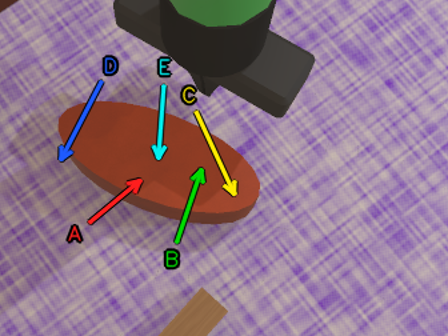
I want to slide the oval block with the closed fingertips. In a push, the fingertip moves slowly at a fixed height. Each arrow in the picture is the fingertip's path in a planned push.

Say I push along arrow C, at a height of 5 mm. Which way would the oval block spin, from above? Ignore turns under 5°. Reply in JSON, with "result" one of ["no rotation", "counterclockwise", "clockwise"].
{"result": "clockwise"}
